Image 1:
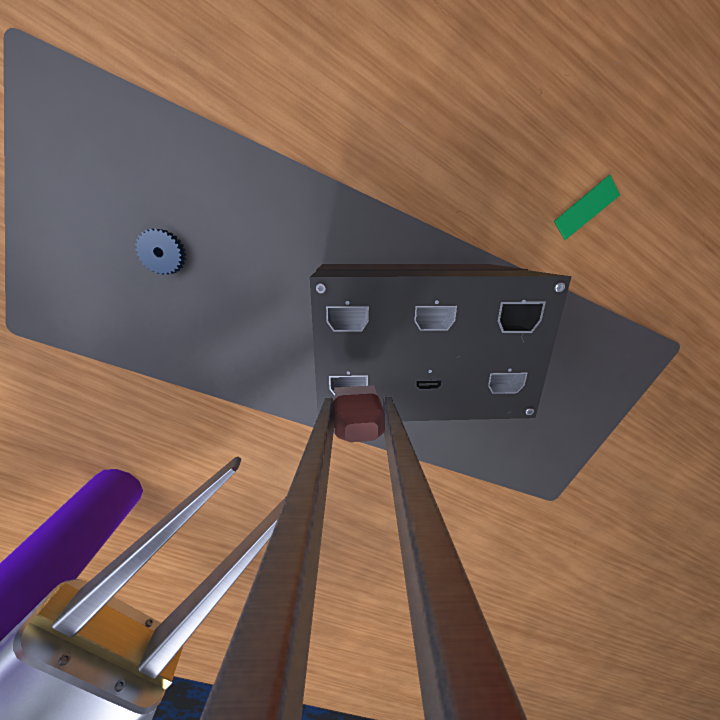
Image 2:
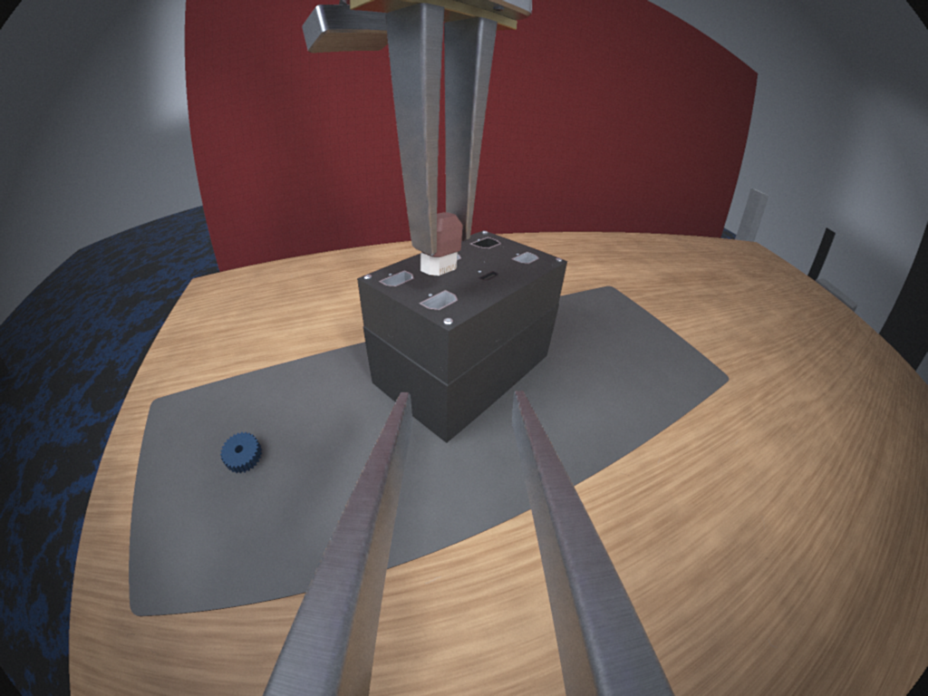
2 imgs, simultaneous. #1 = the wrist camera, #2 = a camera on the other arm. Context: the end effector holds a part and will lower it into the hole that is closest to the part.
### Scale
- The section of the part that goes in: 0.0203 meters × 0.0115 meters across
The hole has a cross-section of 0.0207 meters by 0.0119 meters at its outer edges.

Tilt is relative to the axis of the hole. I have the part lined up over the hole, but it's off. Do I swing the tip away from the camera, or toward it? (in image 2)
Away from the camera.

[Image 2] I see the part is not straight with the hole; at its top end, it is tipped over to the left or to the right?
It is tipped to the right.

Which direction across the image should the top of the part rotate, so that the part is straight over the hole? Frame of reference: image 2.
Left

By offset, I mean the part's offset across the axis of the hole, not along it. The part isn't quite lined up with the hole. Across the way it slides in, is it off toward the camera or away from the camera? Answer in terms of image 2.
away

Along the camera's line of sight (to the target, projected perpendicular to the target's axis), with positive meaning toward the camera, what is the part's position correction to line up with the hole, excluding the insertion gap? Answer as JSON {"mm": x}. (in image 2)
{"mm": 4.5}
